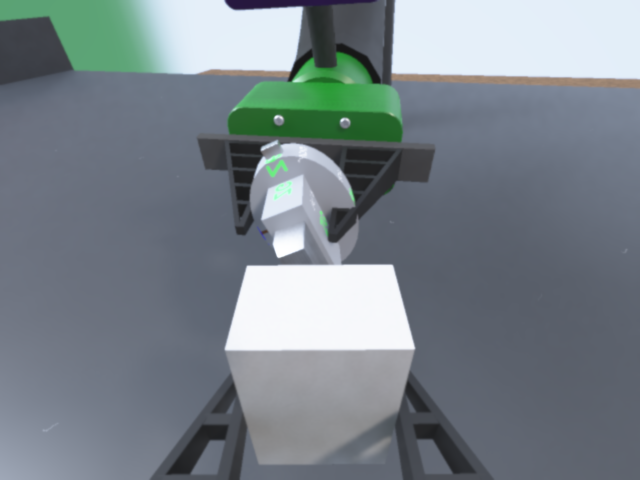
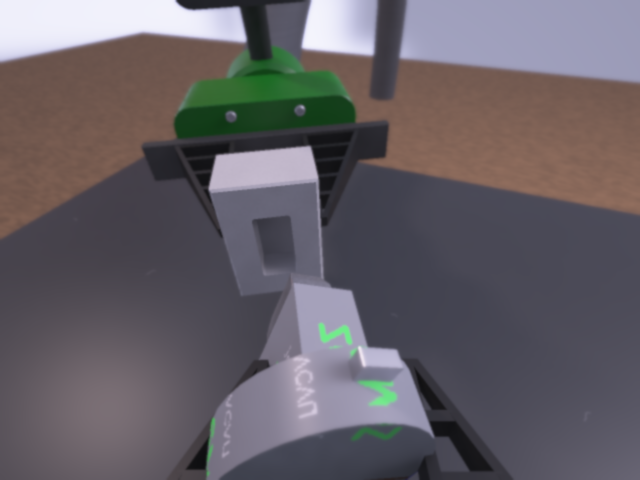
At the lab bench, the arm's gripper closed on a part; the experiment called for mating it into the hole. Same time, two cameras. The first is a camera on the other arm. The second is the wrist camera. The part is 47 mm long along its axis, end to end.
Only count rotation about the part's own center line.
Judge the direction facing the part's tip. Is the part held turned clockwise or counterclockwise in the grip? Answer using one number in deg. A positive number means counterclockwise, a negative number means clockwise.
23
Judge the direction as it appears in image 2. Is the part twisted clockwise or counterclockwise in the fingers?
Clockwise
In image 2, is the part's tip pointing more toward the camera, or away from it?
Away
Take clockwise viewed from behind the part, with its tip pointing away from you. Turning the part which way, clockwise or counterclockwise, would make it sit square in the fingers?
Counterclockwise
